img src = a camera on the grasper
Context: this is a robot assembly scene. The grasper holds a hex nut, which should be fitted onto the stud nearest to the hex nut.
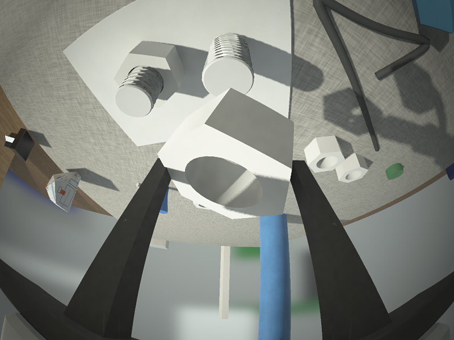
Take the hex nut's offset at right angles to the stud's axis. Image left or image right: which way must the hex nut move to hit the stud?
Image left
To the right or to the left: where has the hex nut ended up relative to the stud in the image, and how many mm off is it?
To the right, 5 mm
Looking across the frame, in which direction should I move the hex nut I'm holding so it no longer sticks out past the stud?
To the left.
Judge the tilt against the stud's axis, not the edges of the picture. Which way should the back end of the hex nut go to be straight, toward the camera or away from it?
Away from the camera, by 10°.
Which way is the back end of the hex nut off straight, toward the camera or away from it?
Toward the camera, by 10°.
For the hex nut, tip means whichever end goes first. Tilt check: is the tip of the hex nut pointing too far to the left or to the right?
right
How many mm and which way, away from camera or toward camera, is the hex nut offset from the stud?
10 mm away from the camera.
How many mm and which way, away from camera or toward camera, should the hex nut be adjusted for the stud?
10 mm toward the camera.
